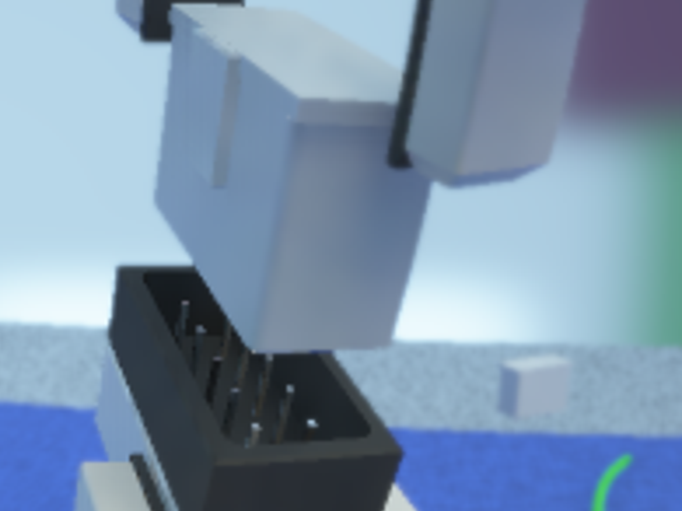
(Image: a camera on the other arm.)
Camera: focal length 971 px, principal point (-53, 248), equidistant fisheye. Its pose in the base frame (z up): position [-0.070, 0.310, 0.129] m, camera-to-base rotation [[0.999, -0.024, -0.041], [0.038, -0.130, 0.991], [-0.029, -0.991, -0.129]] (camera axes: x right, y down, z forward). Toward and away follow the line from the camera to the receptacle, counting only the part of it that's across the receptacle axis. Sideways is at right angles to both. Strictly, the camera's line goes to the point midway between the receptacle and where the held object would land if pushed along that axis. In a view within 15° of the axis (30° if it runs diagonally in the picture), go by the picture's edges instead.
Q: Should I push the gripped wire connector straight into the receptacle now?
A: Yes. It's lined up and straight, so guide it straight in.

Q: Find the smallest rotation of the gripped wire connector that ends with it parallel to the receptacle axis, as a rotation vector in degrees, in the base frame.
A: [0, 0, 0]

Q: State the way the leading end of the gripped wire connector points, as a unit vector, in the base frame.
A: [-0.07, 0.31, -0.95]

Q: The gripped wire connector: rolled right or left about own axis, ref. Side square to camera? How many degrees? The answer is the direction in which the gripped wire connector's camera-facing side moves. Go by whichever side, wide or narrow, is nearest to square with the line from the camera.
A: right, 26 degrees

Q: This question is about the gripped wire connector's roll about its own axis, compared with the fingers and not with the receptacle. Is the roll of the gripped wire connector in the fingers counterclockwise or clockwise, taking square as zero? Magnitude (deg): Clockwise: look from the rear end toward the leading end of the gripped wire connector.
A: clockwise, 17 degrees

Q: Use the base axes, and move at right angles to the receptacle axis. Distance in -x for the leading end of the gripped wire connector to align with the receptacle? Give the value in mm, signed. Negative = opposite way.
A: -0.2

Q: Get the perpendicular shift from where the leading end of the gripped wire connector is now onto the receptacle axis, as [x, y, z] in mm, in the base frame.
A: [0.2, 0.0, 0.0]
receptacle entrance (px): (246, 345)
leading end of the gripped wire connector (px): (260, 266)
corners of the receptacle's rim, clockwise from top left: (138, 271), (257, 271), (377, 436), (229, 446)

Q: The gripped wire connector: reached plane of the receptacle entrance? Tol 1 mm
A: no
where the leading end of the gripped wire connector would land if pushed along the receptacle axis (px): (244, 345)
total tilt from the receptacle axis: 0 degrees
